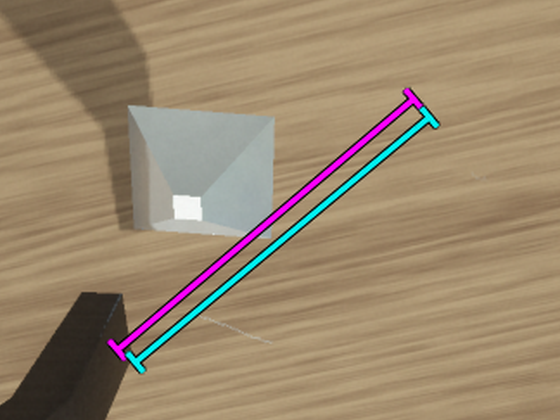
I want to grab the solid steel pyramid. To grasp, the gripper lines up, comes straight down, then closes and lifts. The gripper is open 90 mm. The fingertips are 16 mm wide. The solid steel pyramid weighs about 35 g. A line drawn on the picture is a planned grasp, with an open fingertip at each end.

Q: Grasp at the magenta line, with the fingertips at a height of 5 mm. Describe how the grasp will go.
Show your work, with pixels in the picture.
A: Open fingertips: (117, 350) and (413, 99)
Way in: clear.
The fingers overlap it by 5 mm from their tips.
They meet a corner or a slope.
That's too steep for friction to hold.
Answer: It slips out of the fingers as they lift.
